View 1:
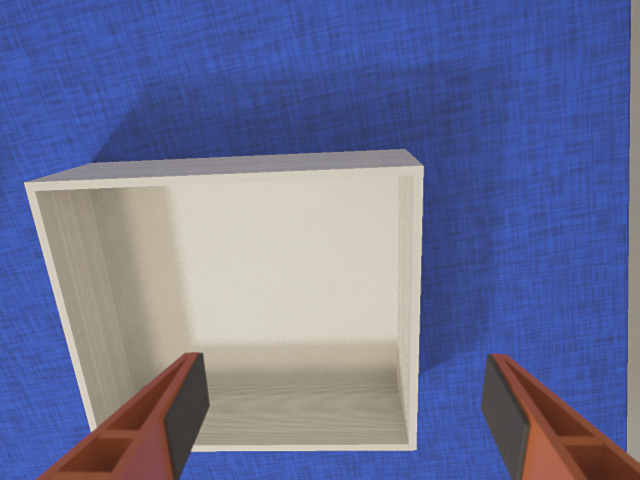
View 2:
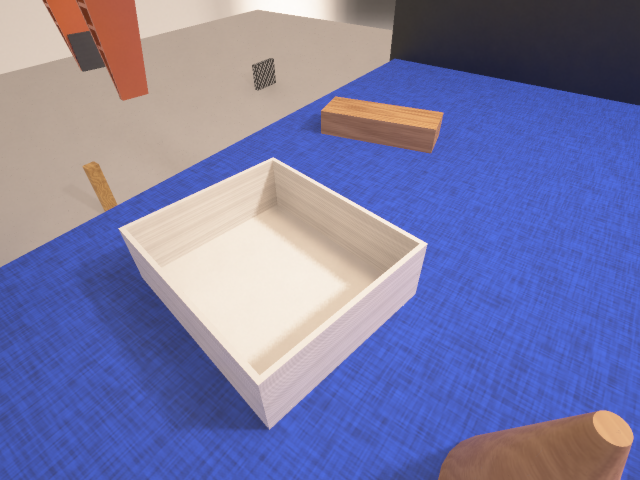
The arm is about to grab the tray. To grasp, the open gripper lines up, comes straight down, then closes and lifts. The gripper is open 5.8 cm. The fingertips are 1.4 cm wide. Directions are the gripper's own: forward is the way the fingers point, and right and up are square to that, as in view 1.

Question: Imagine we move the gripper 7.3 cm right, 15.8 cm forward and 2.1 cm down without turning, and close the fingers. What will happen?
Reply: A finger hits the tray on the way in.
